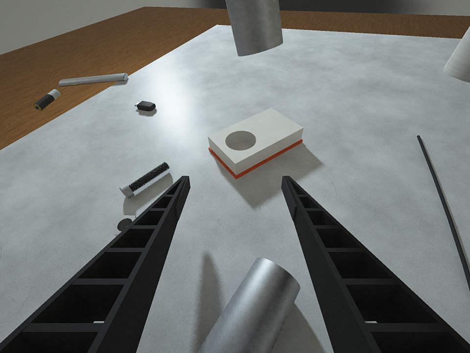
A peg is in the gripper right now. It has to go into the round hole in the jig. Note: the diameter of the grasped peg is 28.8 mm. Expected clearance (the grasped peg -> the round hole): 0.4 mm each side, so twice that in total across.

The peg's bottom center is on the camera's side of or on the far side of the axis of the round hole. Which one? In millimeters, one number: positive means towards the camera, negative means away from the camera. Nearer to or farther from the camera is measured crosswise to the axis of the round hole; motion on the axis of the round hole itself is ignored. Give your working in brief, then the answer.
Bottom at (260, 49), round hole at (240, 140)
Gap along the axis ≈ 79.8 mm
Pushed straight in, it lands at (257, 146)
Its miss has a component of 6.7 px towards the camera
Scale that way ≈ 0.69 px/mm
Offset = 6.7 / 0.69 = 9.7 mm
So: 9.7
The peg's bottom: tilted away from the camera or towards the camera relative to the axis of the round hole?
towards
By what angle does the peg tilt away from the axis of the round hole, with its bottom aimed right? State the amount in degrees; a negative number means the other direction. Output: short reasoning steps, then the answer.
Bottom at (260, 49)
20 mm back along its center line: (253, 9)
If it were straight, that would be at (260, 9)
The difference has a component of 7.2 px left
At about 1.77 px/mm, that's 7.2 / 1.77 = 4.1 mm
Its top leans asin(4.1 / 20) = 12° that way, so its bottom points right
So: 12
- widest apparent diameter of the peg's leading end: 47 px
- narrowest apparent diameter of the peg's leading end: 6 px
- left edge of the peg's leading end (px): (238, 55)
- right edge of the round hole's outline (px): (256, 139)
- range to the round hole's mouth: 20.3 cm
